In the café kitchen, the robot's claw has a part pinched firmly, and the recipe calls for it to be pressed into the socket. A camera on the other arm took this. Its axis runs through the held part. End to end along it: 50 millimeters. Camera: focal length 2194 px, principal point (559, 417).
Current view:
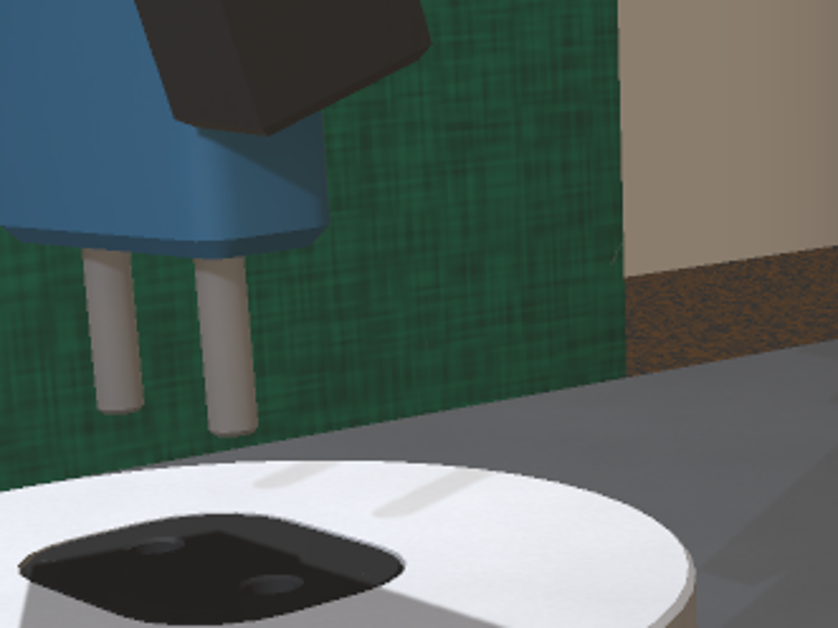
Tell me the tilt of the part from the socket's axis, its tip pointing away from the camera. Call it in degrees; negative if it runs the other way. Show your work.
If it were straight, the part would be seen about 78° from end-on
It's seen about 80° from end-on
Its rear end leans 80 - 78 = 2° away from the camera, so its tip points towards the camera
Final answer: -2

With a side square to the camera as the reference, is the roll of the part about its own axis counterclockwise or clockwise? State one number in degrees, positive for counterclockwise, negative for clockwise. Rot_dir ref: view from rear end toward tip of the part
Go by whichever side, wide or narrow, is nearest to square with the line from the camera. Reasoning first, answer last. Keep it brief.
Across its tip, its midline runs from (156, 425) to (195, 417)
Square to the camera, that would run from (152, 423) to (198, 419)
So it's rolled about 32° counterclockwise
Final answer: +32

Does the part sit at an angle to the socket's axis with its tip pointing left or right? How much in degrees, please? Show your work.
Tip at (175, 421)
30 mm back along its center line: (145, 92)
If it were straight, that would be at (152, 92)
The difference has a component of 6.8 px left
At about 11.4 px/mm, that's 6.8 / 11.4 = 0.6 mm
Its rear end leans asin(0.6 / 30) = 1° that way, so its tip points right
Final answer: 1° right

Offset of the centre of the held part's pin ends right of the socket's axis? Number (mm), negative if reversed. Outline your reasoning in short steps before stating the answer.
Tip at (175, 421), socket at (210, 564)
Gap along the axis ≈ 13.4 mm
Pushed straight in, it lands at (185, 561)
Its miss has a component of 24.8 px left
Scale that way ≈ 10.9 px/mm
Offset = 24.8 / 10.9 = 2.3 mm
Final answer: -2.3

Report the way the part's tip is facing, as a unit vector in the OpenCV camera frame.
[0.06, 0.98, 0.19]

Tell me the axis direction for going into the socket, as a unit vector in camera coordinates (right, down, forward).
[0.03, 0.97, 0.22]

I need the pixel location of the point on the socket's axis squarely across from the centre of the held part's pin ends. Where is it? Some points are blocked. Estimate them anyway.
(201, 423)
